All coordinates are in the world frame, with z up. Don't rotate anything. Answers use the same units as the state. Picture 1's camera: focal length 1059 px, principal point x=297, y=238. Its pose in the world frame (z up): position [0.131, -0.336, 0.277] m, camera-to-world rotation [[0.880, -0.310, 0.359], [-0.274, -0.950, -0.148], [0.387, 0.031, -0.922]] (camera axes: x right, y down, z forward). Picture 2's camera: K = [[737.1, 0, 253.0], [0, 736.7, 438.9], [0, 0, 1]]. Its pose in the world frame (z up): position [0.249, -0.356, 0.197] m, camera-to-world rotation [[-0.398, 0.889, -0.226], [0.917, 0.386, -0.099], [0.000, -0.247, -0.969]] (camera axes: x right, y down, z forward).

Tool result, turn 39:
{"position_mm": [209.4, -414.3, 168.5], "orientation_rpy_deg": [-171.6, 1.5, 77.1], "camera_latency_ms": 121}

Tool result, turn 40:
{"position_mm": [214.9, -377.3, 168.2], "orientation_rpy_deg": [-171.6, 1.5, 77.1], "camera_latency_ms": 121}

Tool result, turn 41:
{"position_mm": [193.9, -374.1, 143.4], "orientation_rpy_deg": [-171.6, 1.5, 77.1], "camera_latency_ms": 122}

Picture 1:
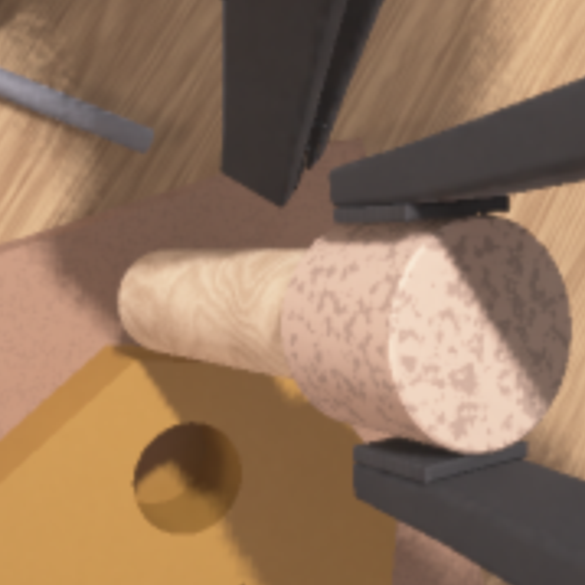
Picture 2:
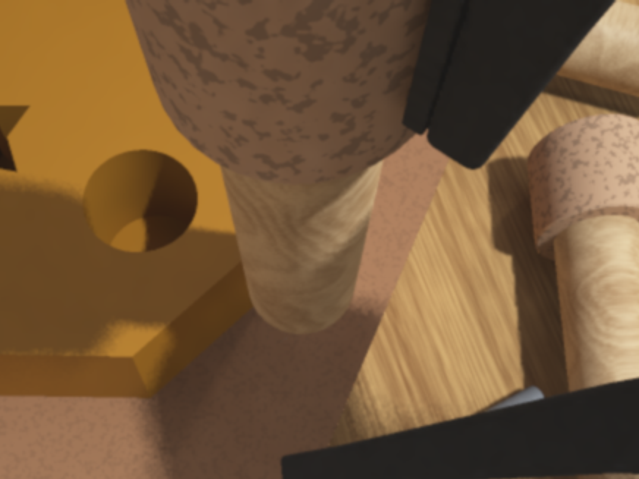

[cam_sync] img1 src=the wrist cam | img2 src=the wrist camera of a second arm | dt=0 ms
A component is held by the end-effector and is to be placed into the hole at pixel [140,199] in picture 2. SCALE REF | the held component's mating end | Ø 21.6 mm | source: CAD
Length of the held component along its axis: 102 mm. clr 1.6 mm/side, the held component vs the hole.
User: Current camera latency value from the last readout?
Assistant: 122 ms
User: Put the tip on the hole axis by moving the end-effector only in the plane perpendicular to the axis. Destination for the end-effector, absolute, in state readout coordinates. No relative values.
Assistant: [187.8, -413.8, 143.4]
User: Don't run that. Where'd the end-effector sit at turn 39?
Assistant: [209.4, -414.3, 168.5]
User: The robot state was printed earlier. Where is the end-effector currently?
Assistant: [193.9, -374.1, 143.4]
